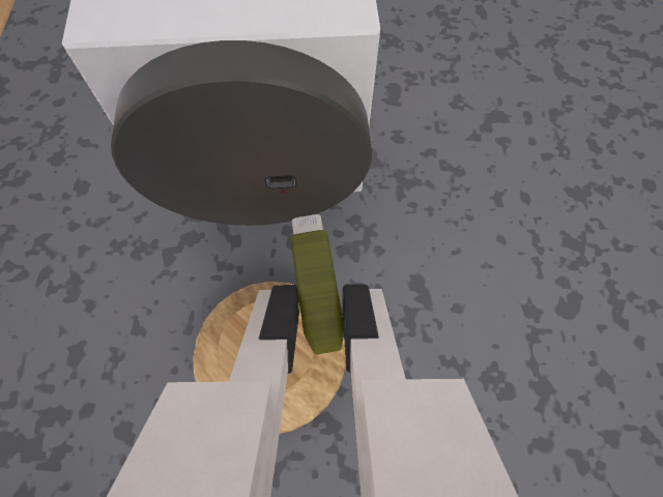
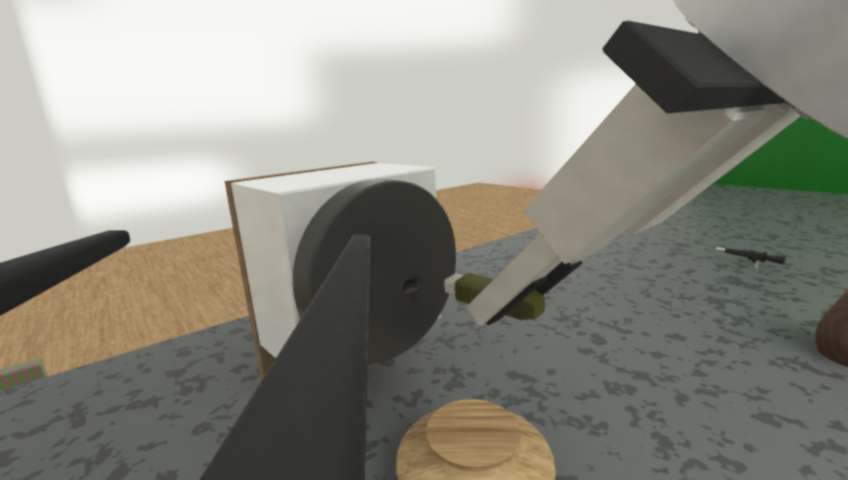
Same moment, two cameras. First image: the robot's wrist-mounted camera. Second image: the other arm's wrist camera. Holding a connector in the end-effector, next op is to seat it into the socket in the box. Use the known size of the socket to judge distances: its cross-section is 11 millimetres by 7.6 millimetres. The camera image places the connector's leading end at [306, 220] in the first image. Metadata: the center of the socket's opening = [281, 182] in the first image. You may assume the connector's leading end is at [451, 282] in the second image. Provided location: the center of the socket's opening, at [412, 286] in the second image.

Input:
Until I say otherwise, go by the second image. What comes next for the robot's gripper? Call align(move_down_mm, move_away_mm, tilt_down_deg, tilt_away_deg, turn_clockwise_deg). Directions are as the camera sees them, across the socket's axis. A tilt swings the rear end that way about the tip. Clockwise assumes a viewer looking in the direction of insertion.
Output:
align(8.1, -5.7, 3, -4, 3)
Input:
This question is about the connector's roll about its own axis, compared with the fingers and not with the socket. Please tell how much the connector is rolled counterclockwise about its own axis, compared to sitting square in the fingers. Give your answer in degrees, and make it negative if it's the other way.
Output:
3
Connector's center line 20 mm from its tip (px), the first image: [314, 270]
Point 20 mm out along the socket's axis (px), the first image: [282, 228]
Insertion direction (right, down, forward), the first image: [-0.08, -0.91, 0.41]
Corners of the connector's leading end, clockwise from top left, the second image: [443, 280], [457, 272], [458, 285], [444, 293]
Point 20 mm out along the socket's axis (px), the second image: [439, 296]
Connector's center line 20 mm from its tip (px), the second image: [484, 292]
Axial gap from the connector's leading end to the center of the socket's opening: 19.4 mm
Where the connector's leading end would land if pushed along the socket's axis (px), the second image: [424, 273]
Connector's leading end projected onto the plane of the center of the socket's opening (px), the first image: [303, 175]
